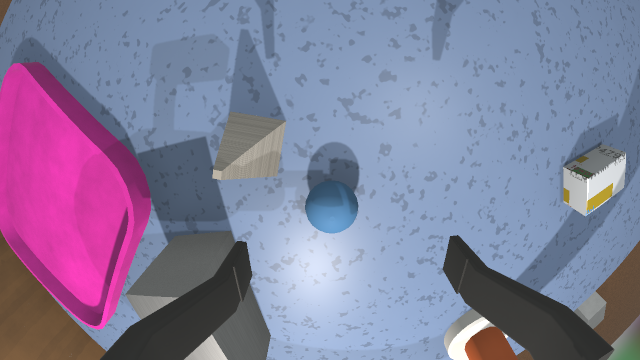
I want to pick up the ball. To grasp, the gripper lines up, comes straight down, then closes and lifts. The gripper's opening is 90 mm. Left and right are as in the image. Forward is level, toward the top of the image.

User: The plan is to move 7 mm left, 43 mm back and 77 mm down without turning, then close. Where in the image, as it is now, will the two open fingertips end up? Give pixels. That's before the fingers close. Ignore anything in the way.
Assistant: (271, 247) and (389, 245)

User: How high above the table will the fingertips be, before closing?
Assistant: 21 mm

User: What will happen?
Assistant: The fingers miss it, and close on air.

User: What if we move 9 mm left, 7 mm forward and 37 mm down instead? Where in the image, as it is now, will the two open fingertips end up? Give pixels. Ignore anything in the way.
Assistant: (248, 209) and (408, 207)

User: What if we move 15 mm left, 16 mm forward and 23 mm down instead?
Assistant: (228, 204) and (407, 202)

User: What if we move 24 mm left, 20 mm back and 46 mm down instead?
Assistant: (233, 241) and (375, 240)

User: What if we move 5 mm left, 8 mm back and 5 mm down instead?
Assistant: (245, 265) and (430, 261)
